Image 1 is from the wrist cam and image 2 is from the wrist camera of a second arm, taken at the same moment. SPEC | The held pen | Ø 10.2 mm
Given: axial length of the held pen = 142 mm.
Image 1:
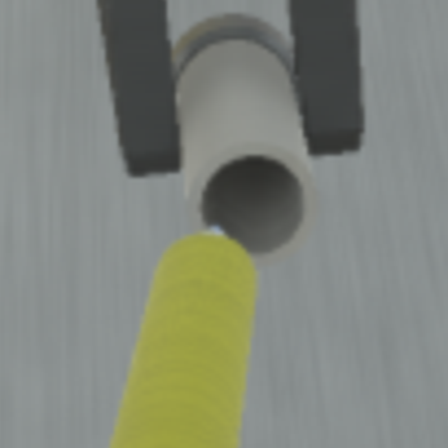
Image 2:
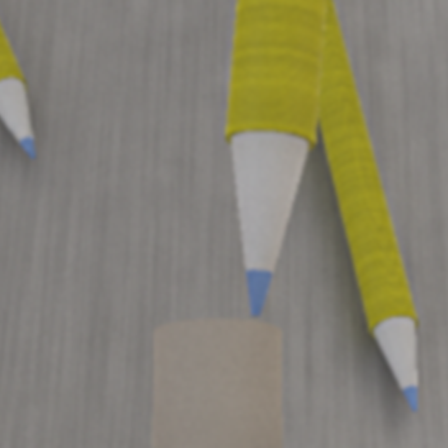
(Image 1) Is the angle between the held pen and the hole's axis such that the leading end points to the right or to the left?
right
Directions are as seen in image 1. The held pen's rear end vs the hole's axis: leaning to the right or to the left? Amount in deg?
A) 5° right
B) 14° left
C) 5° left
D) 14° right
C
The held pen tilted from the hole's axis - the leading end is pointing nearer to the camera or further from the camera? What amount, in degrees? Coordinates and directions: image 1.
further, 5°
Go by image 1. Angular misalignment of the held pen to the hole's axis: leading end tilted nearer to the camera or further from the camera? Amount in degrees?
further, 5°
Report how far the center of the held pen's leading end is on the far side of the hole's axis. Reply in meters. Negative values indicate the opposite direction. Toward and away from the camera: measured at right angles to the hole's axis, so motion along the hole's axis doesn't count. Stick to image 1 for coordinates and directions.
+0.0014
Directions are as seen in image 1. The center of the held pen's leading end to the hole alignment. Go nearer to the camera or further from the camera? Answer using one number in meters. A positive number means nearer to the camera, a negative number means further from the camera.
+0.0014
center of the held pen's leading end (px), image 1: (215, 231)
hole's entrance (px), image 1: (252, 205)
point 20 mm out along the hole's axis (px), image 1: (264, 271)
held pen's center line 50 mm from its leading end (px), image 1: (187, 381)
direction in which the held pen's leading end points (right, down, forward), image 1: [0.11, -0.35, 0.93]
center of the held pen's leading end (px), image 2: (255, 315)
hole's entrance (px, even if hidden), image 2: (217, 332)
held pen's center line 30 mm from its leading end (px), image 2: (277, 52)
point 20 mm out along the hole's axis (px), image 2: (217, 157)
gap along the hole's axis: 0.0022 m
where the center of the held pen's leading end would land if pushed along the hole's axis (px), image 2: (255, 335)
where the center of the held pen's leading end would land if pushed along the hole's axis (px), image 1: (214, 224)
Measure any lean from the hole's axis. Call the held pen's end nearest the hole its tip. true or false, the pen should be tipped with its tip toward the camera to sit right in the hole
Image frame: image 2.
true
